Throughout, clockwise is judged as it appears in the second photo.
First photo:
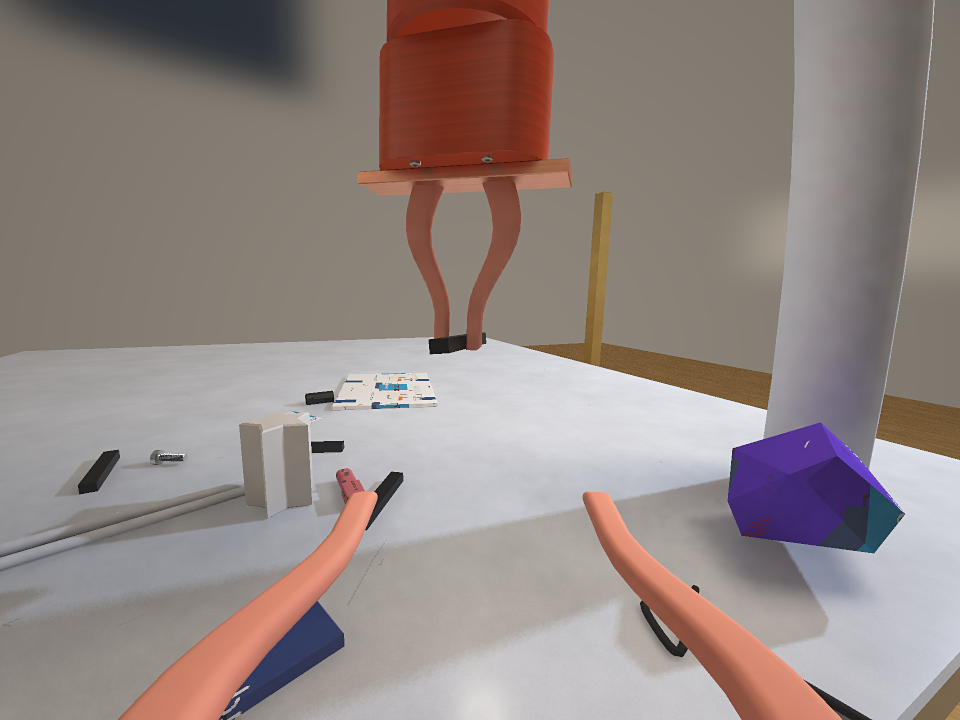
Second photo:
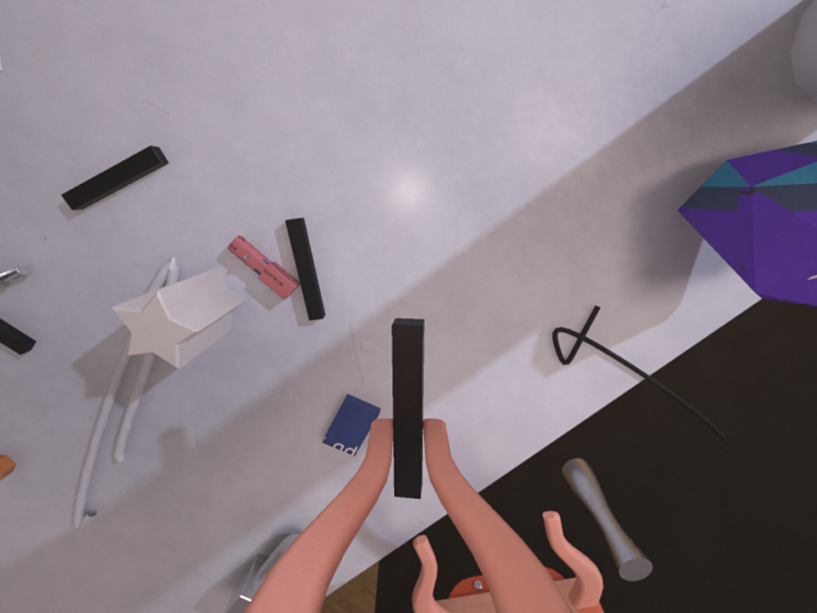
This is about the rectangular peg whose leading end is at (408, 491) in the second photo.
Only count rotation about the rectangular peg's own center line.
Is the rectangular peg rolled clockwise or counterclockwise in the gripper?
clockwise
